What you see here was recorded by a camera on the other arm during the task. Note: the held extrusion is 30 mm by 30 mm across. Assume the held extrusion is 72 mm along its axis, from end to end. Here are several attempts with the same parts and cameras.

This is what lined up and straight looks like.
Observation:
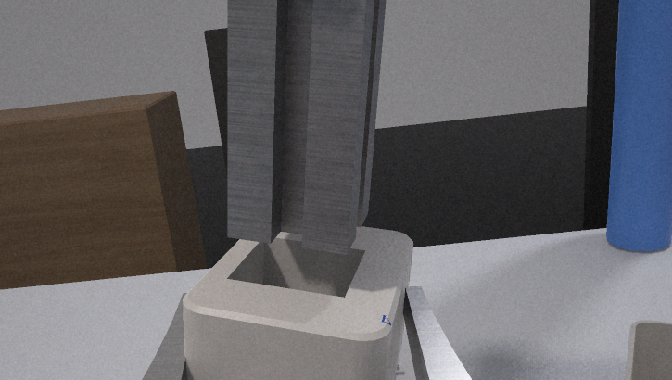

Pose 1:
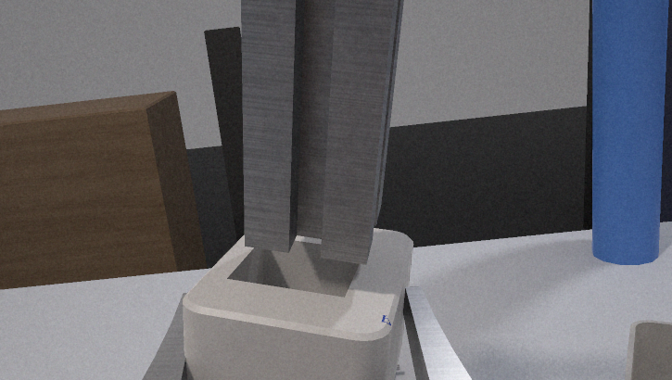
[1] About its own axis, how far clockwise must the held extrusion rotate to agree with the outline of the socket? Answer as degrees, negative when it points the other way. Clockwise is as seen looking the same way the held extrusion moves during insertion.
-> 2
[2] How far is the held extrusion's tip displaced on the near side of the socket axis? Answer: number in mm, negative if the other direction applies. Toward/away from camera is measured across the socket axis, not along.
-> 1.0
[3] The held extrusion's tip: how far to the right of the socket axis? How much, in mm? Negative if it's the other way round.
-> 3.9
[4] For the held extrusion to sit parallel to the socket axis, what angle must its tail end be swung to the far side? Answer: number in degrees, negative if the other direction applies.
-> 10

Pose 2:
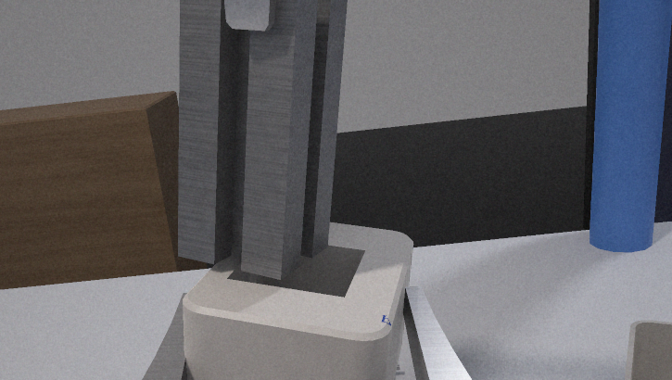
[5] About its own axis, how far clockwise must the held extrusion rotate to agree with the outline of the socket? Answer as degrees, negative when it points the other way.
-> -10
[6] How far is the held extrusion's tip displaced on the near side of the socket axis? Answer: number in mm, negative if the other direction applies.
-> -4.0
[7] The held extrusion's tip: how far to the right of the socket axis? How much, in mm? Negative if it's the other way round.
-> -12.1
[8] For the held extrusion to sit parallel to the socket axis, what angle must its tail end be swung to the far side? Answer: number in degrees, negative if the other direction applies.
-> -4

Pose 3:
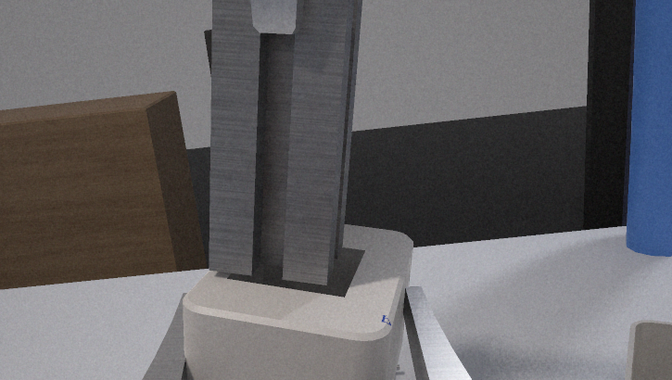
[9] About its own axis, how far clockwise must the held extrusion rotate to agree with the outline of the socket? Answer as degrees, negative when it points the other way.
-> 4
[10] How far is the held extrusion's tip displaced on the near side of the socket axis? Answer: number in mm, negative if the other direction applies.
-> -1.4
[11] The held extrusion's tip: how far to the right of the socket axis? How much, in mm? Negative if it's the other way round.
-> -5.5
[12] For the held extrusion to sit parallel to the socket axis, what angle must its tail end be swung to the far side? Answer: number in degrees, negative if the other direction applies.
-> -3

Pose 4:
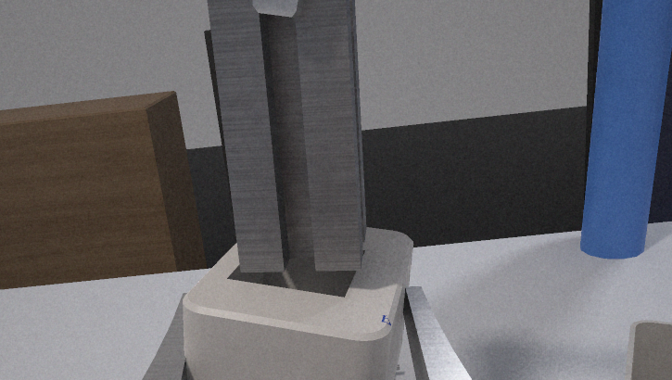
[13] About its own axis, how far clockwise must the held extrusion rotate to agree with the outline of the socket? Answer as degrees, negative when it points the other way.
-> 7
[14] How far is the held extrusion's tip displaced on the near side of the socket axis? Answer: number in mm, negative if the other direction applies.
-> -1.2
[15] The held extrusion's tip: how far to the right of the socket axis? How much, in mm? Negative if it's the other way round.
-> 1.8
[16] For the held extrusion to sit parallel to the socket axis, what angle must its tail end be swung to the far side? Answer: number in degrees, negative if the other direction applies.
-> -2
